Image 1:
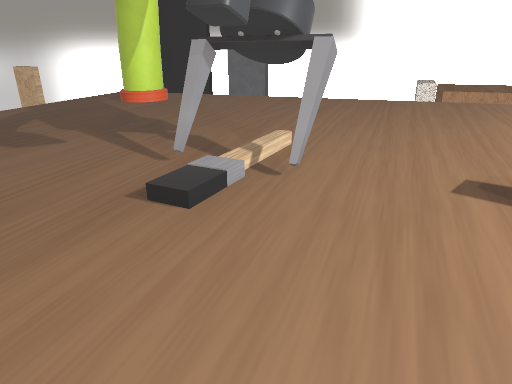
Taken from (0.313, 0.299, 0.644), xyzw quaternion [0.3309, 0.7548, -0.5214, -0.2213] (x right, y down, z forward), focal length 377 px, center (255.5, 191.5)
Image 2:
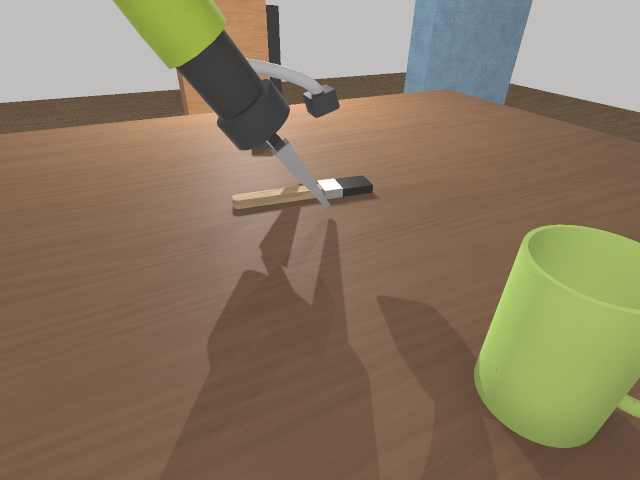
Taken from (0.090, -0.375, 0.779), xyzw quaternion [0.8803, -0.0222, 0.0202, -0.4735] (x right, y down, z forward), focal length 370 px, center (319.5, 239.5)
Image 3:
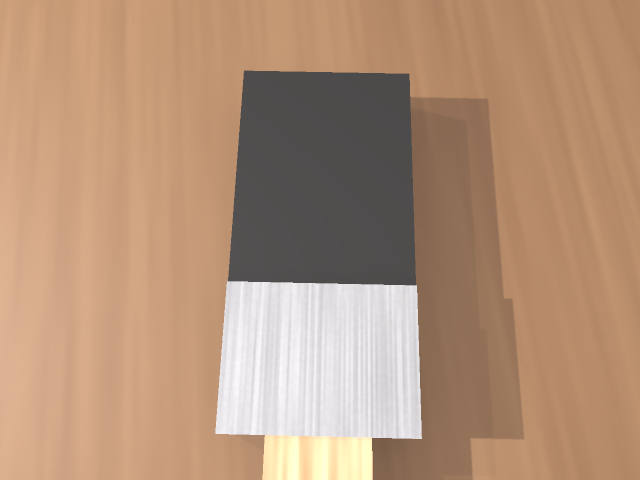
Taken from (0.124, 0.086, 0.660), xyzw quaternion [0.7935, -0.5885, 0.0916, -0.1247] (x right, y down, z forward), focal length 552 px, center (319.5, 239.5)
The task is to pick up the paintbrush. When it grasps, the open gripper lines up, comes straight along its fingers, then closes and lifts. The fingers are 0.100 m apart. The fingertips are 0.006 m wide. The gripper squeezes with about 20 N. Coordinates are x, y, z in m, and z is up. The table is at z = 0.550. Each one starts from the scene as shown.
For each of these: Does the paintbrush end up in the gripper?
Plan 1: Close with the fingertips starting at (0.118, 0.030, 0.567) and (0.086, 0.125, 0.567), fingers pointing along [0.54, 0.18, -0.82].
No.
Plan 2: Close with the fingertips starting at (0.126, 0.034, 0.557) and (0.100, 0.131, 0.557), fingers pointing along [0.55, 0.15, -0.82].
Yes.
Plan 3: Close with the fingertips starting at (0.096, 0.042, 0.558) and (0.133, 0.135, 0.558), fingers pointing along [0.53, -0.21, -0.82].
No.
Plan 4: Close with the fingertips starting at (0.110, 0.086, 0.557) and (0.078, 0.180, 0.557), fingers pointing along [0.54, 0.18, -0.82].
No.
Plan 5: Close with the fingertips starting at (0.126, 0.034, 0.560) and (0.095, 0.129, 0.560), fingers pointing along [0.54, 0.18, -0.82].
Yes.
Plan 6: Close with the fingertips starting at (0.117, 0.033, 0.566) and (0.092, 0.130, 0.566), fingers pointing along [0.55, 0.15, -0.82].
No.
